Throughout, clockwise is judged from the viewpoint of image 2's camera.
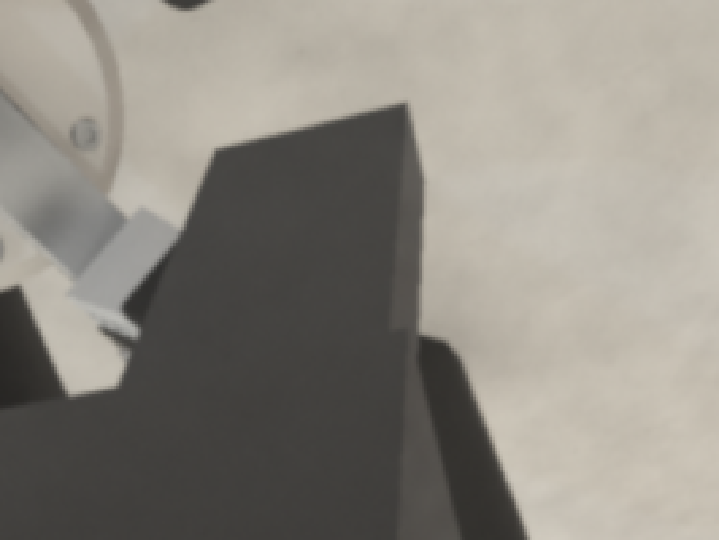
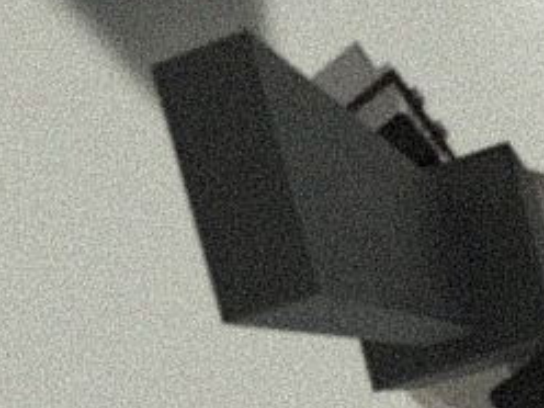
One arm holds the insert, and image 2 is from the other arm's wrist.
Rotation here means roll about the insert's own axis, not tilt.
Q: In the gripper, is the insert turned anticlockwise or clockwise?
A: clockwise
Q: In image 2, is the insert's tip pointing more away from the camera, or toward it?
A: toward
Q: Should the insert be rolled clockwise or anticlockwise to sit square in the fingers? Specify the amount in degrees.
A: 20° anticlockwise
